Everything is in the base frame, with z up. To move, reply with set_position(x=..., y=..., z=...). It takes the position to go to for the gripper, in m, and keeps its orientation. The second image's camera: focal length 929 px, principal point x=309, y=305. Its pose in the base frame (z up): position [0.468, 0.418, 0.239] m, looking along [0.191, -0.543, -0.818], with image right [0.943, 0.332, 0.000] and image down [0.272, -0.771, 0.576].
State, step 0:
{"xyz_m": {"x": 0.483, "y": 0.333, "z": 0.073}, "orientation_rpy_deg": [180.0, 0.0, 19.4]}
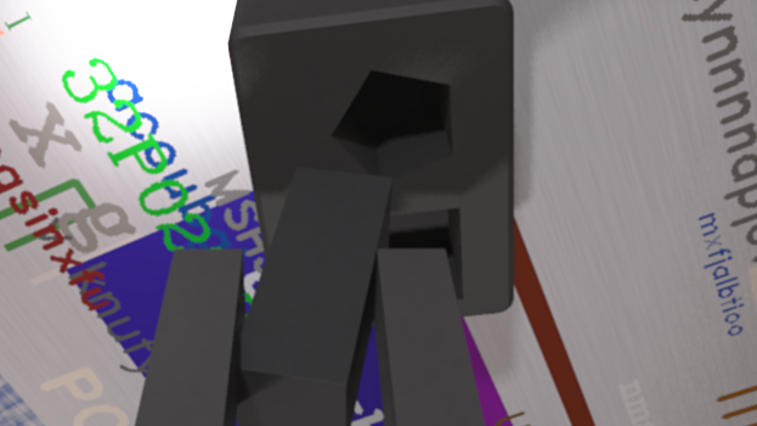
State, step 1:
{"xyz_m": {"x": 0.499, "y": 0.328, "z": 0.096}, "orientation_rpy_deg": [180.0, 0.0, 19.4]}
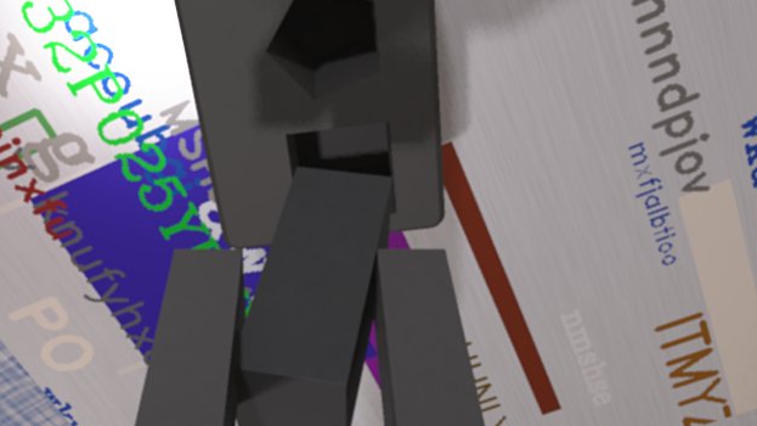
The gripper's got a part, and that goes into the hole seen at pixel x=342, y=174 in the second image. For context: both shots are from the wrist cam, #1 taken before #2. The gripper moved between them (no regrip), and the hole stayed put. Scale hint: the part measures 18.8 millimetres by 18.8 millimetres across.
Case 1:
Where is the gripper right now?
{"x": 0.499, "y": 0.328, "z": 0.096}
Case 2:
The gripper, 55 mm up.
set_position(x=0.499, y=0.328, z=0.151)
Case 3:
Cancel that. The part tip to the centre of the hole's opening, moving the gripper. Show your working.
Now at {"x": 0.499, "y": 0.328, "z": 0.096}
Move by {"x": 0.004, "y": -0.009, "z": -0.034}
x: 0.499 + 0.004 = 0.503
y: 0.328 - 0.009 = 0.319
z: 0.096 - 0.034 = 0.062
Final answer: set_position(x=0.503, y=0.319, z=0.062)
